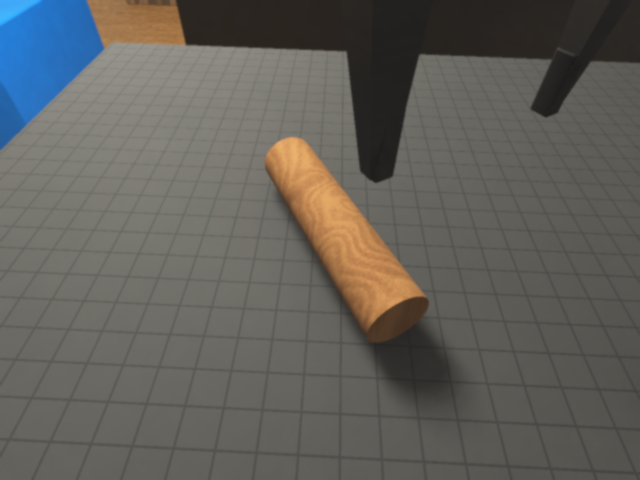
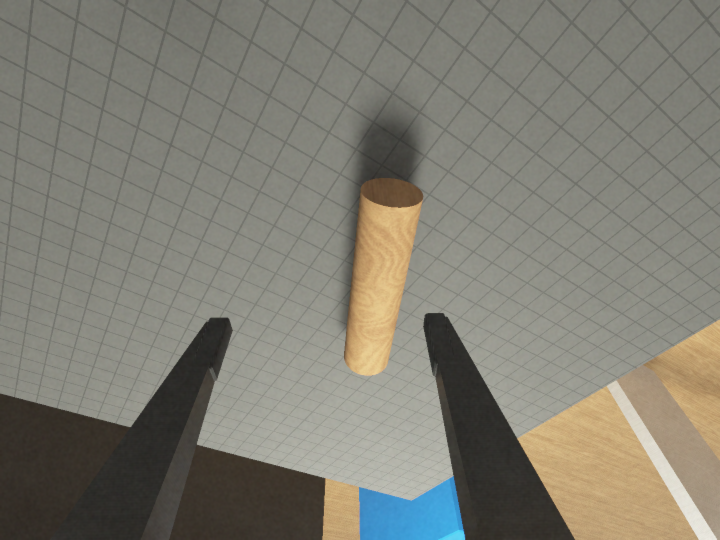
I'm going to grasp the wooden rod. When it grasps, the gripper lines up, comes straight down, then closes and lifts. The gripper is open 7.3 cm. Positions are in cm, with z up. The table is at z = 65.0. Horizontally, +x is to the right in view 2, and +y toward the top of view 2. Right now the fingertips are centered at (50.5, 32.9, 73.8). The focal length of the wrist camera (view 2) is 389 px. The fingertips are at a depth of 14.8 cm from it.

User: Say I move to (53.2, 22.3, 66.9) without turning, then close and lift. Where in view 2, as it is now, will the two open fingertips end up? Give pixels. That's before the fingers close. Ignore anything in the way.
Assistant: (325, 357) and (431, 354)

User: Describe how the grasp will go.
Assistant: It's held firmly, and lifts cleanly.
